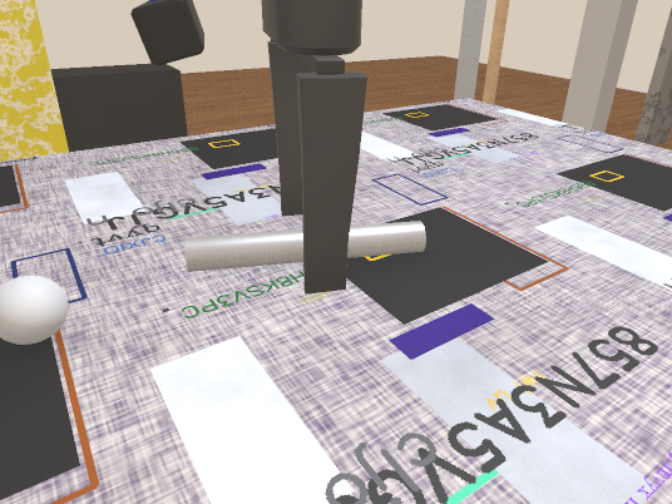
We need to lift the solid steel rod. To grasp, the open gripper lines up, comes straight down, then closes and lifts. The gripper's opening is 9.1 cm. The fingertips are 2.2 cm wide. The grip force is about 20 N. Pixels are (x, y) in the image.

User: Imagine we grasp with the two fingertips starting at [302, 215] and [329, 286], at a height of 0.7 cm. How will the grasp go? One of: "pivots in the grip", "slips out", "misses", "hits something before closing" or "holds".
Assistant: holds
